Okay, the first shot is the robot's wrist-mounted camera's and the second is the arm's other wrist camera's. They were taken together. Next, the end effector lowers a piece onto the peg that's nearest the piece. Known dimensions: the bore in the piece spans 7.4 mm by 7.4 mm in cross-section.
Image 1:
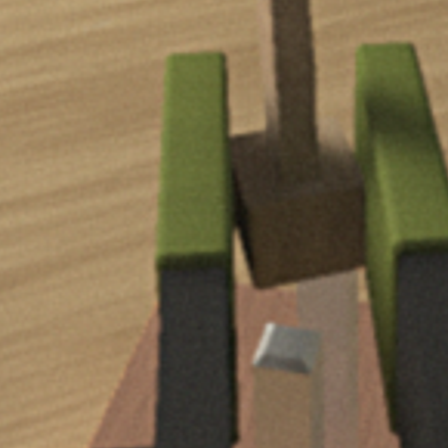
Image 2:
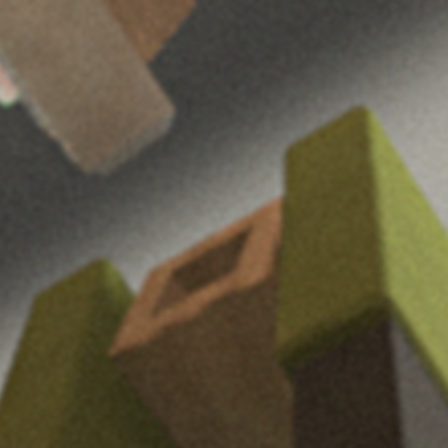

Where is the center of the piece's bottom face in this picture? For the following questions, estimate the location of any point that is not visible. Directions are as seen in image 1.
(299, 242)

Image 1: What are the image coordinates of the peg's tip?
(288, 341)

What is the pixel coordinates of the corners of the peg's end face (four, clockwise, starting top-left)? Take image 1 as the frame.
(273, 324), (312, 330), (302, 360), (263, 353)

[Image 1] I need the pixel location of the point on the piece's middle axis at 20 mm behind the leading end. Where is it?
(289, 99)

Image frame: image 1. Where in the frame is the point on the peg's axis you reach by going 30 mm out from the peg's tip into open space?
(282, 130)

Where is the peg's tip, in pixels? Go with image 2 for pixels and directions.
(130, 148)

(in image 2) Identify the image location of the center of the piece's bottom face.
(202, 270)

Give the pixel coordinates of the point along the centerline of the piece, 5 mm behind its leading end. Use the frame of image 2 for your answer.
(242, 325)

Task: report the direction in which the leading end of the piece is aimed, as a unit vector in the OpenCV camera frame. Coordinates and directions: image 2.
[-0.58, -0.76, -0.27]

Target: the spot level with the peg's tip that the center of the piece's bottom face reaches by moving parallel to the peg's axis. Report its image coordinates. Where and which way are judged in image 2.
(115, 142)

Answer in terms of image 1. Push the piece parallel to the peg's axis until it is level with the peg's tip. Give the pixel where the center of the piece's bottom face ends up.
(300, 314)

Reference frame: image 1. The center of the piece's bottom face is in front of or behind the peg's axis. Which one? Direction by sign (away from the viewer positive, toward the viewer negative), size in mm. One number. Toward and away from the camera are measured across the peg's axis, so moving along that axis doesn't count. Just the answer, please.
4.3

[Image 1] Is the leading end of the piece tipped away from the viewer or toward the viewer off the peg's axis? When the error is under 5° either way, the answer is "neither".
neither

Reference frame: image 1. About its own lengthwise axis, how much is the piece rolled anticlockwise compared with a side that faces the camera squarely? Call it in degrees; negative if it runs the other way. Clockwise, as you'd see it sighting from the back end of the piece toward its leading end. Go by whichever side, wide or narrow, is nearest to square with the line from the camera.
10

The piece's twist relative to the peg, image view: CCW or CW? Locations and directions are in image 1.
CCW

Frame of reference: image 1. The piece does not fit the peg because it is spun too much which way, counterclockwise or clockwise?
counterclockwise

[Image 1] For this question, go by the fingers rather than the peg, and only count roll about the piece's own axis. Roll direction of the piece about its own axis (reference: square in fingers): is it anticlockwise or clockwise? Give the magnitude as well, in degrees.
9° anticlockwise
